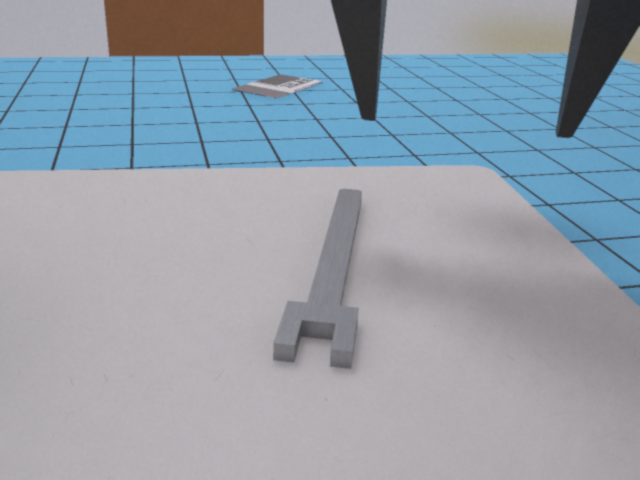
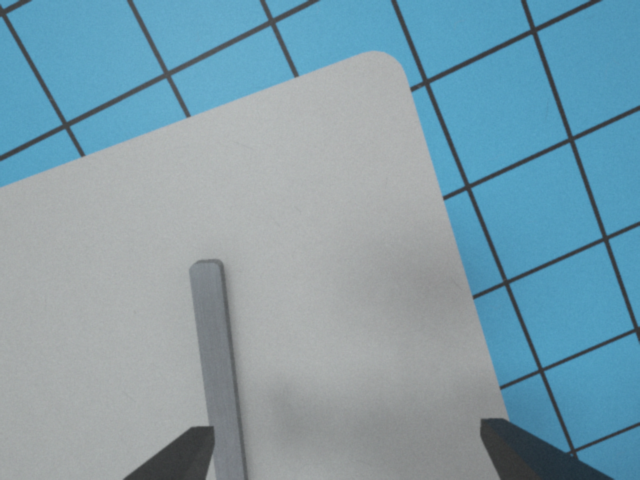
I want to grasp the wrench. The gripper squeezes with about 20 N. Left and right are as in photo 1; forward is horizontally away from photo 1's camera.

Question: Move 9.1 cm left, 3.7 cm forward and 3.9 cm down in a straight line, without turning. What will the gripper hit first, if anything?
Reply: Nothing
